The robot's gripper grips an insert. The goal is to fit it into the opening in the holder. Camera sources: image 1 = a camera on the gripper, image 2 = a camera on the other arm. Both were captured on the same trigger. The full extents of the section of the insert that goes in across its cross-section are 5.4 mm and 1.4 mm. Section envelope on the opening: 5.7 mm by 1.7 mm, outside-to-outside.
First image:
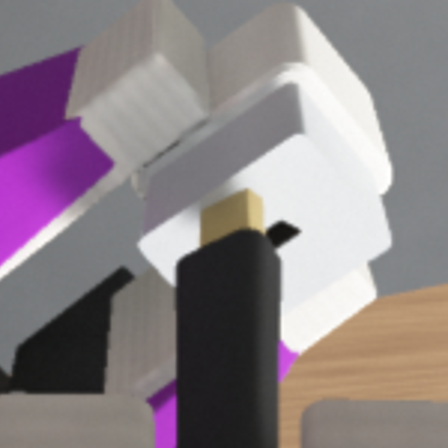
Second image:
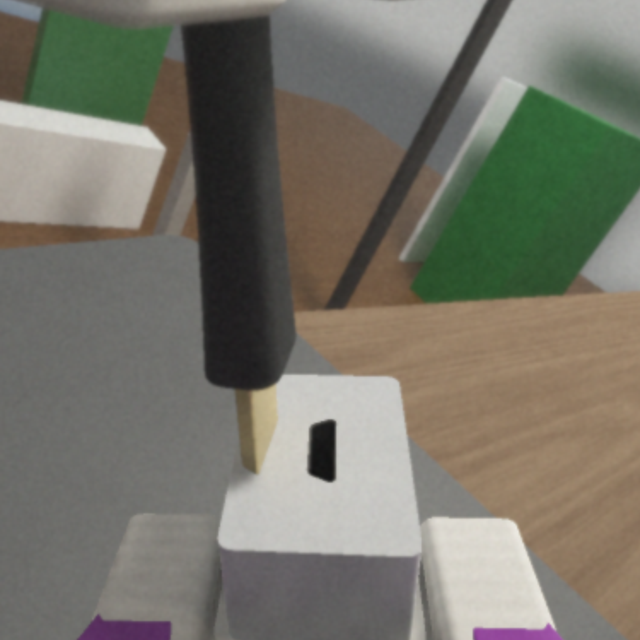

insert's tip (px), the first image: (228, 205)
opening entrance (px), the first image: (264, 243)
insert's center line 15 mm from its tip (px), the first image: (228, 336)
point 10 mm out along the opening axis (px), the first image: (269, 330)
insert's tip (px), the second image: (259, 445)
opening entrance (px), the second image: (322, 448)
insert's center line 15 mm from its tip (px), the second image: (245, 260)
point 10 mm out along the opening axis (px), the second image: (322, 332)
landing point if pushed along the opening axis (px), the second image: (259, 447)
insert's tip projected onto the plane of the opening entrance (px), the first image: (228, 204)

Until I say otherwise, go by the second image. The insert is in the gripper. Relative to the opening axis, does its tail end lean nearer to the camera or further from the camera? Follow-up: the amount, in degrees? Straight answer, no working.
0°

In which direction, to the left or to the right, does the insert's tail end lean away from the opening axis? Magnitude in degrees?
left, 1°

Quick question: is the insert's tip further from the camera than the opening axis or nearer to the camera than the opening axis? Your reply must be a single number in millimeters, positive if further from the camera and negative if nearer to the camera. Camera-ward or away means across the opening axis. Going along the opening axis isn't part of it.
0.4

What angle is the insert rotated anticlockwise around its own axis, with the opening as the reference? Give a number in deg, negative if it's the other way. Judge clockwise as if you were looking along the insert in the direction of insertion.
-9

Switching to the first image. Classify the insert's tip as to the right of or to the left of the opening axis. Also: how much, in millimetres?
left, 2.7 mm

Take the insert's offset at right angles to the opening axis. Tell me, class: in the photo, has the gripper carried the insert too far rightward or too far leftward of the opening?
It has carried it too far leftward.
